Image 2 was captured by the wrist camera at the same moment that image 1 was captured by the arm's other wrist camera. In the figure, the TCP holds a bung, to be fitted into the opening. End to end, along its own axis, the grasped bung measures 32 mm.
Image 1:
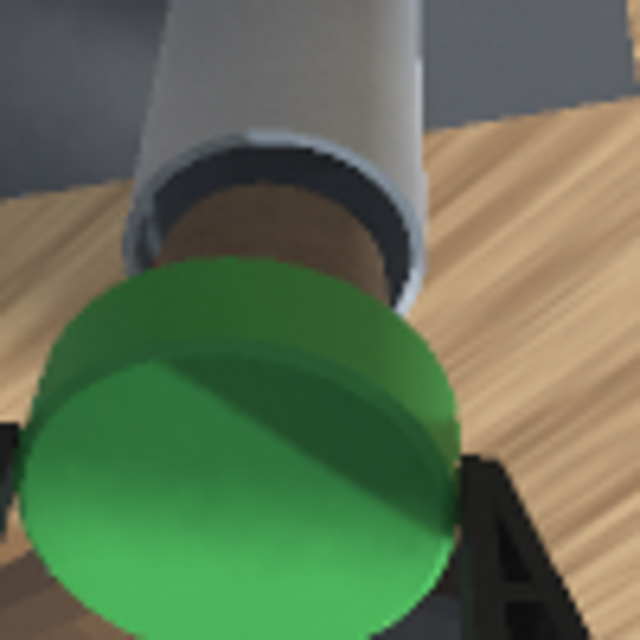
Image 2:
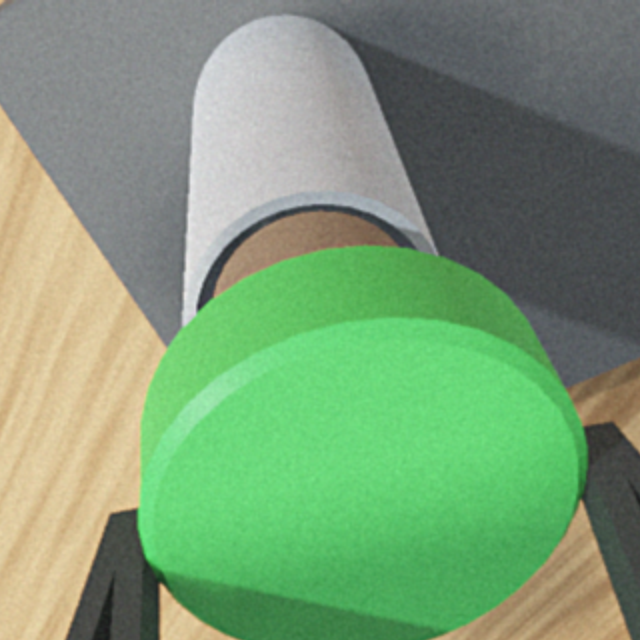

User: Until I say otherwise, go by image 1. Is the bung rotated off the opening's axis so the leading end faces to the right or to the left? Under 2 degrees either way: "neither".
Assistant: Right
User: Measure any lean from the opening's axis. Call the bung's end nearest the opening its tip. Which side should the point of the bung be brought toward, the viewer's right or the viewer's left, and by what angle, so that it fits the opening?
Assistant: The viewer's left, 2°
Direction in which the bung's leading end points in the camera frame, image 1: [0.15, -0.50, 0.85]
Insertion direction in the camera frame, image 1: [0.11, -0.54, 0.84]
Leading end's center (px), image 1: [271, 279]
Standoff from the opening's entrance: 1 mm
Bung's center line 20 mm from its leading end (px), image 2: [343, 431]
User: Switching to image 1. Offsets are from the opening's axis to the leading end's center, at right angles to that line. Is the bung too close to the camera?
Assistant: No.
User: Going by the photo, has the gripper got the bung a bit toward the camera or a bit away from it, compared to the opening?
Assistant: A bit away from the camera, 2 mm.
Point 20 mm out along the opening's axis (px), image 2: [334, 439]
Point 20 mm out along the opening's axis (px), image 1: [259, 405]
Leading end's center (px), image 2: [314, 312]
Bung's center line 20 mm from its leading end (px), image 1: [248, 420]
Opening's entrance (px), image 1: [273, 257]
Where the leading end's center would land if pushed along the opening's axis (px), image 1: [271, 274]
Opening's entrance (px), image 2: [316, 325]
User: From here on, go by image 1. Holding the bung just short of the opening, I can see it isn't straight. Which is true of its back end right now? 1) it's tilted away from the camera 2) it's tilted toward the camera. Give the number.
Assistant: 2
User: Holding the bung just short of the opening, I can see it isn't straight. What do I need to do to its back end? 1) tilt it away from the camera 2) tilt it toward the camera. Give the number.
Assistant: 1
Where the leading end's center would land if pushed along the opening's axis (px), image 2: [314, 308]
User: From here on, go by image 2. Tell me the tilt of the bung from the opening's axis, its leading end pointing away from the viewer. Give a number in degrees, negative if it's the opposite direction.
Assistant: -2
